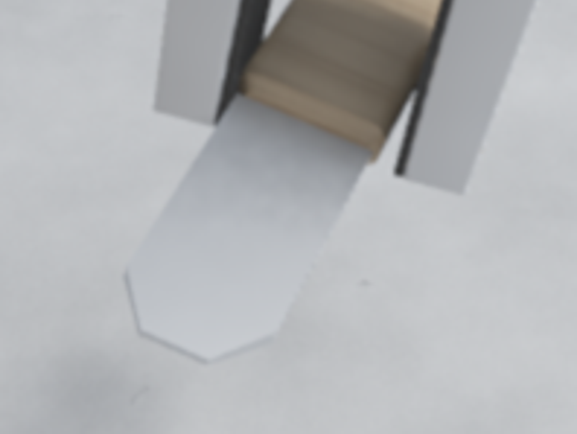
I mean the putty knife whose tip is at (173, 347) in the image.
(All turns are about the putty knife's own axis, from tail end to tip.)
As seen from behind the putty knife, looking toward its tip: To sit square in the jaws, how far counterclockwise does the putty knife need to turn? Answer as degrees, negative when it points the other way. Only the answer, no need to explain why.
-4
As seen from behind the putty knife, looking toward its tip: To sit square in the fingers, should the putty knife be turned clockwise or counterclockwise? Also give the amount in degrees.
clockwise, 4°
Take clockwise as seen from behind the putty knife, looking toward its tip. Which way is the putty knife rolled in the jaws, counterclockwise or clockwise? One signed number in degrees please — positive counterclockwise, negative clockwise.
4
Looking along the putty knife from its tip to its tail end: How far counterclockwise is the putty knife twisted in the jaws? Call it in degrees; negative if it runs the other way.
-4
